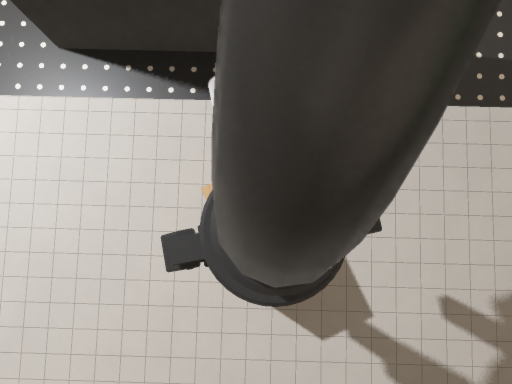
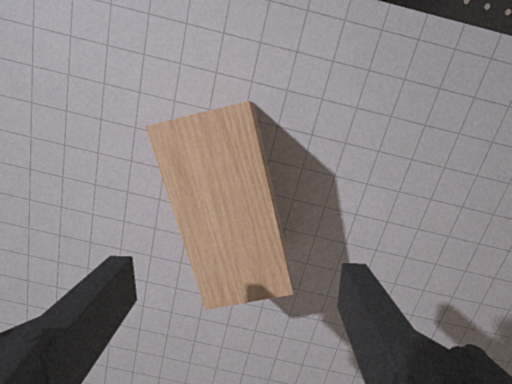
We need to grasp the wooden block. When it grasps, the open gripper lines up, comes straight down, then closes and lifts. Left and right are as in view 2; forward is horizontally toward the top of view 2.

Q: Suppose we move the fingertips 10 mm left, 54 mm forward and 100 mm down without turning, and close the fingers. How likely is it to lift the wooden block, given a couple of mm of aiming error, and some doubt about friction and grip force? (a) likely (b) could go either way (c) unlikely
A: b
